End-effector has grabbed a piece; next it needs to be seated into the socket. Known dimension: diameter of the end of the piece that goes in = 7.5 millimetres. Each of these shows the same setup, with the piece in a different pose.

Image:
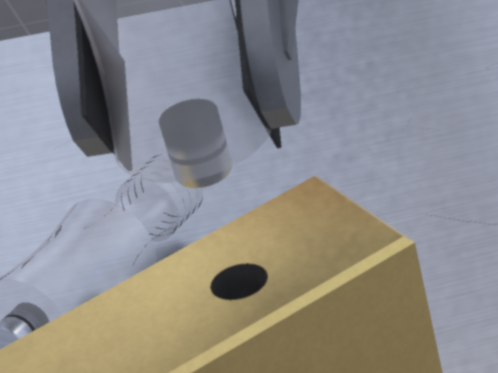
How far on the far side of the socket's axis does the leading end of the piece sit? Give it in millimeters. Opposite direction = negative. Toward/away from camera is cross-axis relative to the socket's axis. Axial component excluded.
-6.1

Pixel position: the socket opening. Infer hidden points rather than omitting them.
(239, 281)

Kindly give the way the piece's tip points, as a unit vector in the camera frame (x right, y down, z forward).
[0.19, 0.81, 0.55]

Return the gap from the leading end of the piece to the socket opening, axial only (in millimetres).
22.3 mm

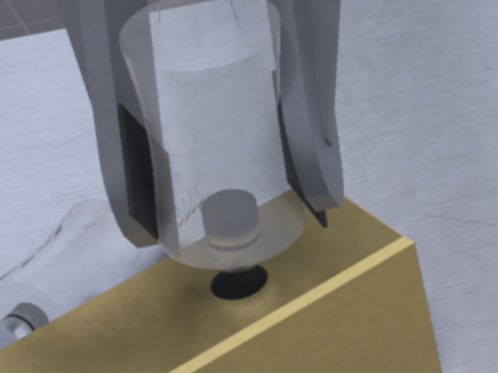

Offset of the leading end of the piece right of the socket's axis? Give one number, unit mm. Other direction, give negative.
+0.6

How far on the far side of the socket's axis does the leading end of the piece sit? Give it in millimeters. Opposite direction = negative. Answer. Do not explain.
+2.1

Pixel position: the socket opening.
(239, 281)

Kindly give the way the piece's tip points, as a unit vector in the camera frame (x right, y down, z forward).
[0.09, 0.82, 0.56]

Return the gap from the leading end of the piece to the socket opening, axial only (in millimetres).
2.6 mm

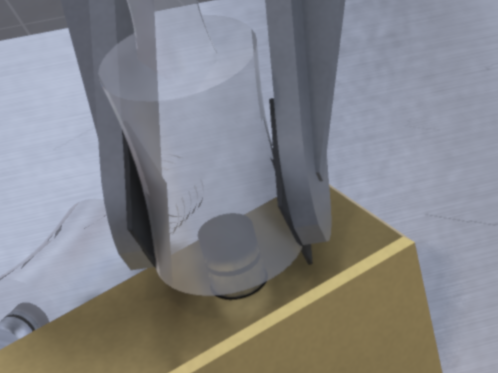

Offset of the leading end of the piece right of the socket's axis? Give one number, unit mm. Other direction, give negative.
0.0

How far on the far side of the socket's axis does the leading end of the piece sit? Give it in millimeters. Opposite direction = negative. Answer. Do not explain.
0.0

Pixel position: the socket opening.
(239, 281)

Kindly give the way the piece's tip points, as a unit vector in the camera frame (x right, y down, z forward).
[0.18, 0.81, 0.55]

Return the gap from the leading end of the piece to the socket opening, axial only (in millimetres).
0.2 mm

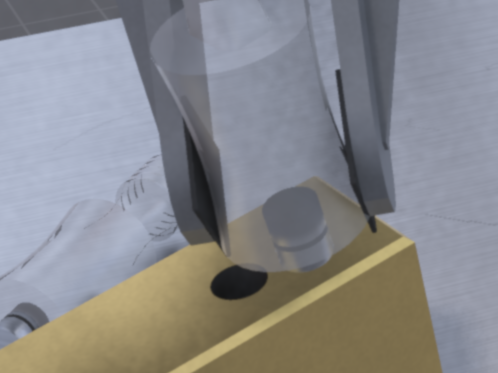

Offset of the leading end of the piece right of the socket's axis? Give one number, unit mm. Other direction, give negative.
+9.7

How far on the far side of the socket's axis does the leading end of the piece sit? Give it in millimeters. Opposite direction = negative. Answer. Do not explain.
-5.3

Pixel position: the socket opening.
(239, 281)

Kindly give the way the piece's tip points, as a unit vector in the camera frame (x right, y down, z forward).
[0.25, 0.80, 0.55]

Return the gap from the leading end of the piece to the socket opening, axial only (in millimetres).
5.0 mm

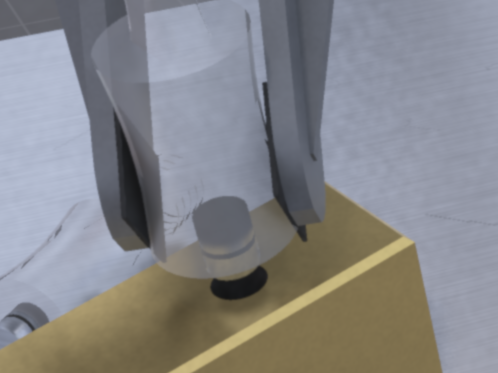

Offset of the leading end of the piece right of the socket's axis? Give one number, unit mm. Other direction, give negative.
0.0

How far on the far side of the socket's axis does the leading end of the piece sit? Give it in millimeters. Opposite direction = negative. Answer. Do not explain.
0.0

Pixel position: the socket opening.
(239, 281)

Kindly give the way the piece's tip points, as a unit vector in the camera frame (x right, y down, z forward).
[0.18, 0.81, 0.56]

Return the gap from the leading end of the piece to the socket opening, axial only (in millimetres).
3.1 mm

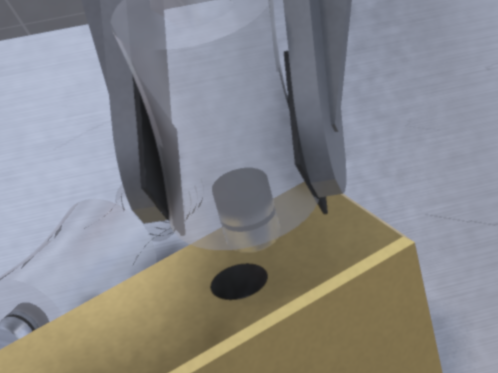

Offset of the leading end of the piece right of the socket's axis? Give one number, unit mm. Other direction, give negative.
+3.5

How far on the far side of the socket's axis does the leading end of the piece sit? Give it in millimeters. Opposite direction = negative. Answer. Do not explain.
-1.1

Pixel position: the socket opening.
(239, 281)

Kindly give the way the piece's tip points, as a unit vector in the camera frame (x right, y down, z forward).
[0.18, 0.81, 0.56]

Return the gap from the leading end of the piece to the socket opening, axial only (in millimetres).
7.2 mm
